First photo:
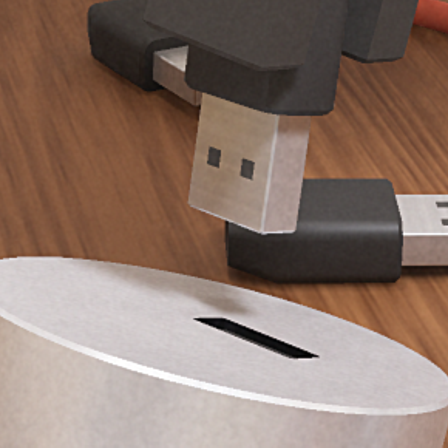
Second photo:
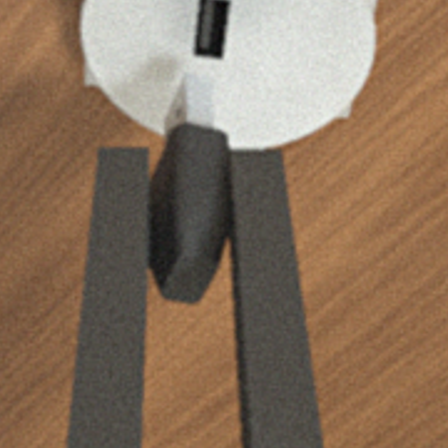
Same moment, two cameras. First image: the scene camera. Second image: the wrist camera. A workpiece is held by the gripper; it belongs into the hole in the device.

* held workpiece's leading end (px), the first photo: (240, 219)
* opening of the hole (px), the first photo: (256, 337)
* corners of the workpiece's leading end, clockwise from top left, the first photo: (186, 205), (221, 204), (296, 232), (261, 234)
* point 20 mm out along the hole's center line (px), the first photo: (307, 138)
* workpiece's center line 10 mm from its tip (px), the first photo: (254, 120)
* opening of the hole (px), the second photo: (211, 28)
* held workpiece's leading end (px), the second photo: (187, 99)
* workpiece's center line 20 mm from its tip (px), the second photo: (188, 201)
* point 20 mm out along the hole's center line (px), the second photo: (201, 112)
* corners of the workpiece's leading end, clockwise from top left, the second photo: (185, 70), (213, 76), (190, 127), (163, 121)
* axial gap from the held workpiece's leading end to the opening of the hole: 9.9 mm
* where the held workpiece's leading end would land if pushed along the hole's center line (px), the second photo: (193, 59)
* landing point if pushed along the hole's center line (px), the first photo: (216, 315)
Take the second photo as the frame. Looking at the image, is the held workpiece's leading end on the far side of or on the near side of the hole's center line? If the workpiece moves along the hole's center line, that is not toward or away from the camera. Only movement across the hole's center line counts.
far side
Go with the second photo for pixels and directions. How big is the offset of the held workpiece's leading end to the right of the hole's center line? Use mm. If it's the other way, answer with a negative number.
-2.3
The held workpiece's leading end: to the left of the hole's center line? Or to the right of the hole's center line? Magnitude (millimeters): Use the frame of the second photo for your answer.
left, 2.3 mm
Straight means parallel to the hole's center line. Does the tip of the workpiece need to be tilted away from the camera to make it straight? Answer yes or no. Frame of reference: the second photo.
yes
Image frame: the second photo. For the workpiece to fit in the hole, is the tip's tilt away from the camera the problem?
No
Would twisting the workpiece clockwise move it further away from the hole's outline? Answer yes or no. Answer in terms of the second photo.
Yes
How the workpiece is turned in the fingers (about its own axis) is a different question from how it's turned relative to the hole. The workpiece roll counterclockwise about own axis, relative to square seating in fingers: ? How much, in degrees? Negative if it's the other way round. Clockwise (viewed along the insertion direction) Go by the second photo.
-17
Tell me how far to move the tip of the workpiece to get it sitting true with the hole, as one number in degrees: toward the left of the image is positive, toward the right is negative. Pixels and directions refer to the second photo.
-6°
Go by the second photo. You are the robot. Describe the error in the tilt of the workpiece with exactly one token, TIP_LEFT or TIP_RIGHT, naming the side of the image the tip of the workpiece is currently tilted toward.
TIP_LEFT
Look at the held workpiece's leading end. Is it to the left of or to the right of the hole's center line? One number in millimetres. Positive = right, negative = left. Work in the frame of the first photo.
-4.3
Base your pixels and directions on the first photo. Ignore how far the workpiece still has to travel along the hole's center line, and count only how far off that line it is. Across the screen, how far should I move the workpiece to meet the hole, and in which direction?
4.3 mm to the right
